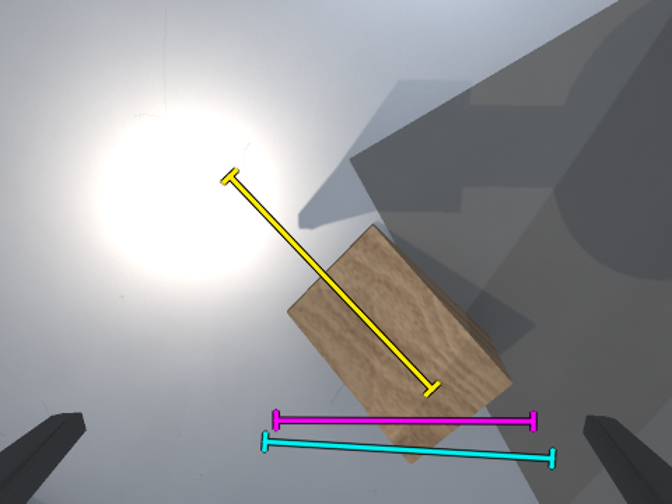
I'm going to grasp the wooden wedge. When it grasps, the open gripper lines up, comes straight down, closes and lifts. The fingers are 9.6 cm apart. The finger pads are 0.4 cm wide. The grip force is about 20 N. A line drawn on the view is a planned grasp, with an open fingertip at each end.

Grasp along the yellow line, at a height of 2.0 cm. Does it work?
No
